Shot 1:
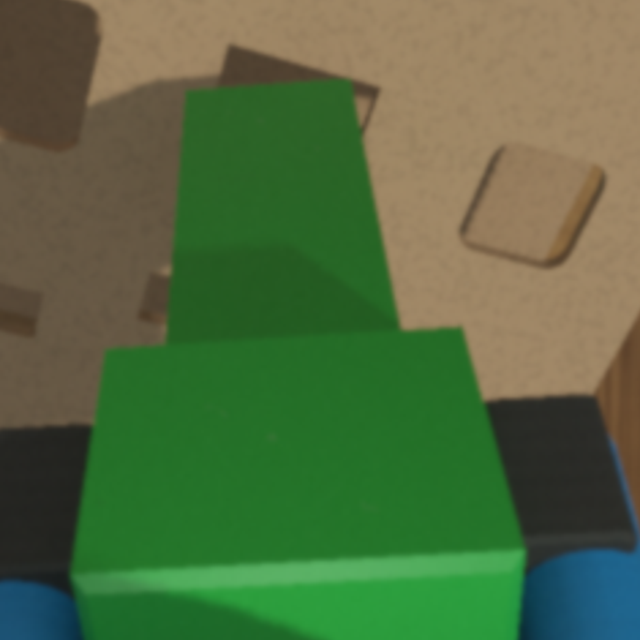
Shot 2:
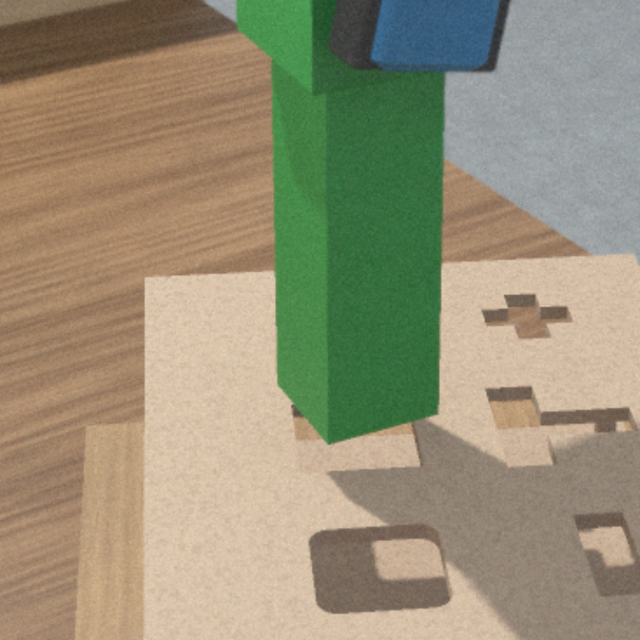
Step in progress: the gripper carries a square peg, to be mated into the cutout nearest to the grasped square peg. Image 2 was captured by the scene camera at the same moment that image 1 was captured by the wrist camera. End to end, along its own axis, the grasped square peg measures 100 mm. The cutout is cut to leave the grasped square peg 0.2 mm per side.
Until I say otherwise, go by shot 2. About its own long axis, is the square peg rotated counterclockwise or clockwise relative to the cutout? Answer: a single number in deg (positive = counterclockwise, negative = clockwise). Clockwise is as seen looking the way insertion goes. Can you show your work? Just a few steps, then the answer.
Across its leading end, its midline runs from (301, 413) to (410, 384)
Matched to the cutout, that would run from (296, 402) to (416, 395)
So it's rolled about 20° counterclockwise
=> 20
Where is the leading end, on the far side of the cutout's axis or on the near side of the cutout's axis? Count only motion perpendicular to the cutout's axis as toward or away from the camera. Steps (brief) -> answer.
Shot 2: leading end at (356, 399), cutout at (355, 434)
Shot 1: leading end at (272, 161), cutout at (281, 138)
Let g be the gap along the axis, d the offset away from shot 2's camera, and s the offset to the right in shot 2
s ≈ 0.2 mm
In shot 2 it looks 6.4 mm out along the axis: 0.83 g + 0.55 d = 6.4
In shot 1 it looks -1.5 mm across the axis (right is positive): 0.89 d - 0.46 s = -1.5
Solving: g = 8.8 mm, d = -1.6 mm
=> Near side
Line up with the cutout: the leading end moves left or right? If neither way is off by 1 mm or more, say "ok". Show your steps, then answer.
Leading end at (356, 399), cutout at (355, 434)
Gap along the axis ≈ 8.7 mm
Pushed straight in, it lands at (356, 439)
Its miss has a component of 1.0 px right
Scale that way ≈ 5.38 px/mm
Offset = 1.0 / 5.38 = 0.2 mm
=> ok
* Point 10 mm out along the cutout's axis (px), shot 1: (283, 168)
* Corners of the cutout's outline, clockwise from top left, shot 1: (228, 43), (381, 87), (329, 225), (186, 187)
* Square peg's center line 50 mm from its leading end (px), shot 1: (283, 357)
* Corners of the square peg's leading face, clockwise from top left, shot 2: (277, 384), (383, 356), (438, 414), (328, 445)
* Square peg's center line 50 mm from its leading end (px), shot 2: (356, 153)
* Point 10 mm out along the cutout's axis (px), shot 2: (355, 388)
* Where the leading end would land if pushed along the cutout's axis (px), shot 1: (270, 136)
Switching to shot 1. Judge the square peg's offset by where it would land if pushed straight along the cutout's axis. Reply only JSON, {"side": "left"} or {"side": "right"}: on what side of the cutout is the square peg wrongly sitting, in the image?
{"side": "left"}
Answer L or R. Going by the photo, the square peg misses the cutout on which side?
L
